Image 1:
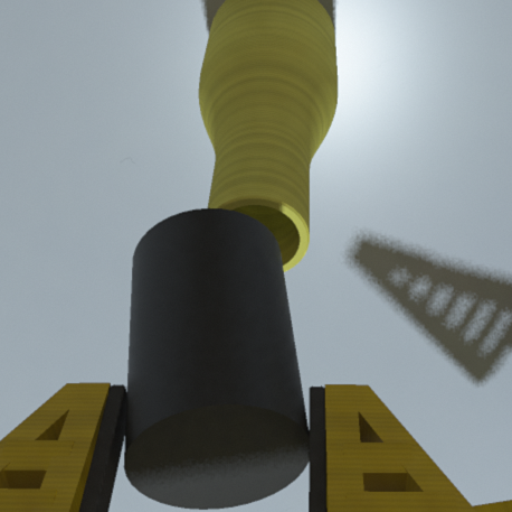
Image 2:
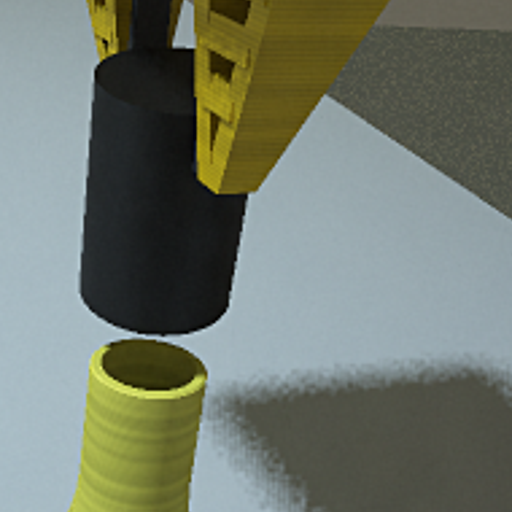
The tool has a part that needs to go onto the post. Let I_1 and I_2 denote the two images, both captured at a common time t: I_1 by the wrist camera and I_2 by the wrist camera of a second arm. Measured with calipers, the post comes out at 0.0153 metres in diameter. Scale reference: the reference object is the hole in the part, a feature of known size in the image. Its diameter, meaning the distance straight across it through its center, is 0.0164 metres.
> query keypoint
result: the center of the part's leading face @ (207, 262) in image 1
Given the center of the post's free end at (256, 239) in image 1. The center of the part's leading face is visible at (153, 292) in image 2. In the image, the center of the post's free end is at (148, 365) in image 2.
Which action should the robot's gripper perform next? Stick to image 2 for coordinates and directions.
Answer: Swing the part's back end 9° away from the viewer, pivoting on its leading end. Move the part 0.5 mm to the right and 6.5 mm toward the viewer. Then slide it straight on.

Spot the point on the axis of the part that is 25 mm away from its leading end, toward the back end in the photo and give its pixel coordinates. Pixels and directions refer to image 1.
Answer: (216, 422)

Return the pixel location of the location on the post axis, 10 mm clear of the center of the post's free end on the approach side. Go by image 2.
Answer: (157, 296)

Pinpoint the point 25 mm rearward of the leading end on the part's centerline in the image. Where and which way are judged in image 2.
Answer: (175, 117)

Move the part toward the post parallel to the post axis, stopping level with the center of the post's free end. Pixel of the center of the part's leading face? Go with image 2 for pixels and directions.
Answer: (147, 342)

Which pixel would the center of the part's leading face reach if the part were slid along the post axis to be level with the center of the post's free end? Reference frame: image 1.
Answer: (212, 227)

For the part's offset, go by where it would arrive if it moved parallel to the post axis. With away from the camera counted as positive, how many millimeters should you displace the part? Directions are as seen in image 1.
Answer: 1.4 mm
